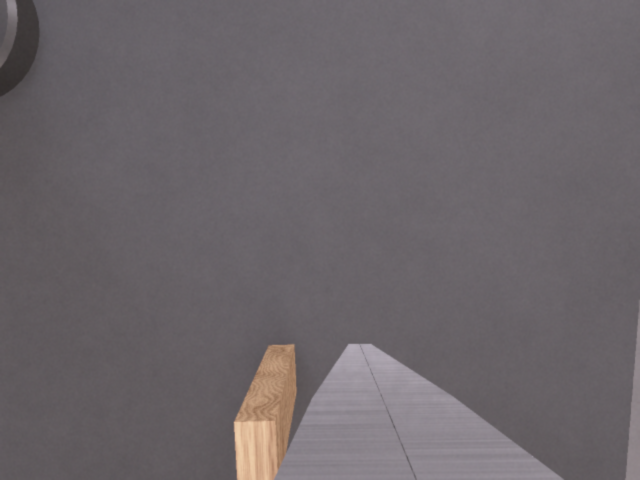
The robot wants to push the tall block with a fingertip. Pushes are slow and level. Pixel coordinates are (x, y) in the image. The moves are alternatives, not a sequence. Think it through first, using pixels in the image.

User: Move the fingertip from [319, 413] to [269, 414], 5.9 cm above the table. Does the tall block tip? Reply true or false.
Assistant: Center of mass: [272, 403]
The push is 5.9 cm up, and the edge of the base is 0.8 cm past the center of mass.
Tipping takes table friction over about 0.1, and most tables have more.
Answer: true

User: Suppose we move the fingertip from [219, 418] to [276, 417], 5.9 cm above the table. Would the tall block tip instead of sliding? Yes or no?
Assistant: Center of mass: [272, 403]
The push is 5.9 cm up, and the edge of the base is 0.8 cm past the center of mass.
Tipping takes table friction over about 0.1, and most tables have more.
Answer: Yes
